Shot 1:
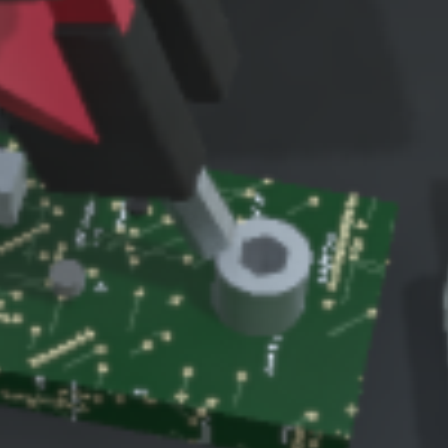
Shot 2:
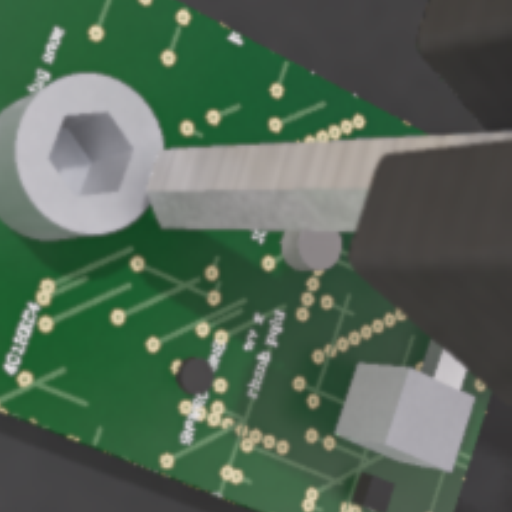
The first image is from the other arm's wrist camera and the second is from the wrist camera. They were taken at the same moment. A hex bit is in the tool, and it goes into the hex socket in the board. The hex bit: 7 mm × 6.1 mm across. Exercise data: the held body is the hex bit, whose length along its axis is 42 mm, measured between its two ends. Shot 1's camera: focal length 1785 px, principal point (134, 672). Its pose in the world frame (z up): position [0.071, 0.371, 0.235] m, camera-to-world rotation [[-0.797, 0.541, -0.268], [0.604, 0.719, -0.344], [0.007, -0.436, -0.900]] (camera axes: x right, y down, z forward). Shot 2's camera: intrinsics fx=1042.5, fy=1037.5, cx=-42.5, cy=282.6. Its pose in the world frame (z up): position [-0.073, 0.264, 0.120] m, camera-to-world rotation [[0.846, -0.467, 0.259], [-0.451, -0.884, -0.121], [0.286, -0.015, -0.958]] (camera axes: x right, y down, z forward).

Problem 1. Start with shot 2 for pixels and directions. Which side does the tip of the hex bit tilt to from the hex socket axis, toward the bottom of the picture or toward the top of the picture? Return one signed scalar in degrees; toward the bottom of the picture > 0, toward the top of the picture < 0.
-10
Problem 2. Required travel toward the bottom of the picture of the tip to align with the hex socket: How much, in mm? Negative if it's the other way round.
-4.2
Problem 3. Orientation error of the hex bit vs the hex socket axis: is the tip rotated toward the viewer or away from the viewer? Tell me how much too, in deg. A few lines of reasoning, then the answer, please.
Tip at (169, 187)
10 mm back along its center line: (280, 185)
If it were straight, that would be at (237, 173)
The difference has a component of 45.8 px away from the viewer
At about 12.18 px/mm, that's 45.8 / 12.18 = 3.8 mm
Its back end leans asin(3.8 / 10) = 22° that way, so its tip points toward the viewer
Final answer: 22° toward
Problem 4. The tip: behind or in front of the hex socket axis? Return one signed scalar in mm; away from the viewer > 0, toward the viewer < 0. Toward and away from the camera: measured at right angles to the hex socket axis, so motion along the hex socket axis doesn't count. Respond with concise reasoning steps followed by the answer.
Shot 2: tip at (169, 187), hex socket at (91, 153)
Shot 1: tip at (215, 239), hex socket at (263, 255)
Let g be the gap along the axis, d the offset away from shot 2's camera, and s the offset downward in shot 2
s ≈ 4.2 mm
In shot 2 it looks 5.1 mm out along the axis: 0.42 g + 0.9 d - 0.05 s = 5.1
In shot 1 it looks 1.5 mm out along the axis: 0.63 g - 0.4 d + 0.66 s = 1.5
Solving: g = 1.3 mm, d = 5.3 mm
Final answer: 5.3
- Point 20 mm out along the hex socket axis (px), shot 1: (274, 152)
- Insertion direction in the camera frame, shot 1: [-0.01, 0.44, 0.90]
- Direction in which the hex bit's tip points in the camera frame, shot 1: [0.41, 0.40, 0.82]
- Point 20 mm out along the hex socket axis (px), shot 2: (225, 110)
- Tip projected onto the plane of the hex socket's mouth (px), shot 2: (162, 189)
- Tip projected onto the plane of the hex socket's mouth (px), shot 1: (214, 245)
